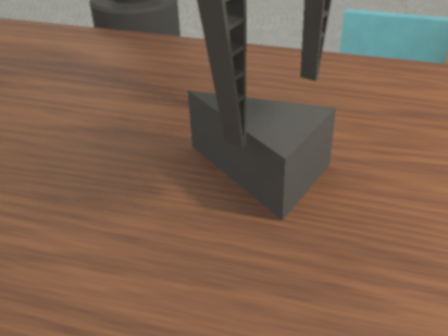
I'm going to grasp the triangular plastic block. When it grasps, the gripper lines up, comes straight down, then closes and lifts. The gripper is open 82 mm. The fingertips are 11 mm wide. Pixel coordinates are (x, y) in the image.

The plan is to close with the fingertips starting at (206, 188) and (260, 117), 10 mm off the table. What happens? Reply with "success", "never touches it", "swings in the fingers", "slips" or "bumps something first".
success
